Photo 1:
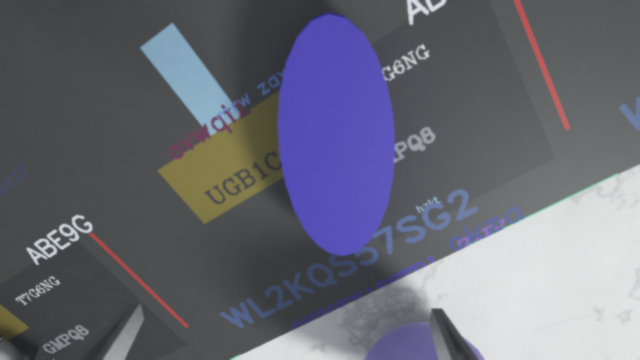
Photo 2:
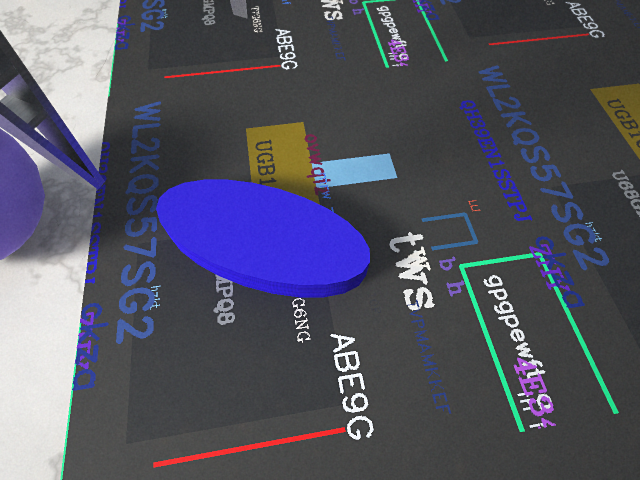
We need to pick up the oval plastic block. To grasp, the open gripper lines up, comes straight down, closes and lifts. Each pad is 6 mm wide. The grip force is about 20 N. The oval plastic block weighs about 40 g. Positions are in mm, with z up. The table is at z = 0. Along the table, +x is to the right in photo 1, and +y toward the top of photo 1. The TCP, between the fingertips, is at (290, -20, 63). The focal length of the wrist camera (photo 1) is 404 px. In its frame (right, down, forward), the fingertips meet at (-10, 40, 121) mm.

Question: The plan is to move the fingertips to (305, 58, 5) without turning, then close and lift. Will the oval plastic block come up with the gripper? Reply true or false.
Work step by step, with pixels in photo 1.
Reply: Open fingertips: (209, 20) and (459, 23)
Their height above the table: 5 mm
Way in: clear.
The fingers overlap it by 9 mm from their tips.
They only catch its edge, so the first finger pushes it aside.
Answer: false

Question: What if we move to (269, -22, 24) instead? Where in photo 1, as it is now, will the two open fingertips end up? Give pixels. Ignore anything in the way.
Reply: (130, 243) and (351, 247)

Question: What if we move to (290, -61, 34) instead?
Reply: (190, 338) and (401, 342)
